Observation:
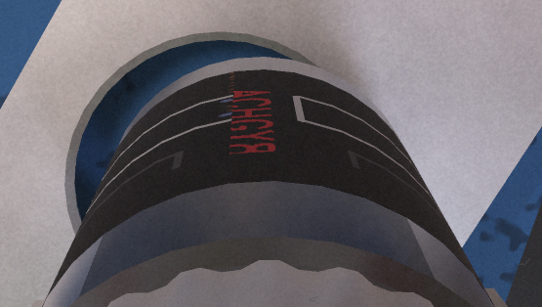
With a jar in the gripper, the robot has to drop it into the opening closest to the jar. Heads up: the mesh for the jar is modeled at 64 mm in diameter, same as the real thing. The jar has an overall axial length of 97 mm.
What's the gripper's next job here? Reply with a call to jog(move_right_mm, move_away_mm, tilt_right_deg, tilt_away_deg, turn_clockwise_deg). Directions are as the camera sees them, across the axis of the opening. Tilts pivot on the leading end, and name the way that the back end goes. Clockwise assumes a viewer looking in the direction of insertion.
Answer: jog(-7.3, -2.0, 7, -2, 0)
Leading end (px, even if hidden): (259, 203)
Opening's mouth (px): (219, 183)
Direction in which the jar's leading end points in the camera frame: [0.02, -0.24, 0.97]
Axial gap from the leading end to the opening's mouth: 13.5 mm
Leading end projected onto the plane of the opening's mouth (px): (252, 182)
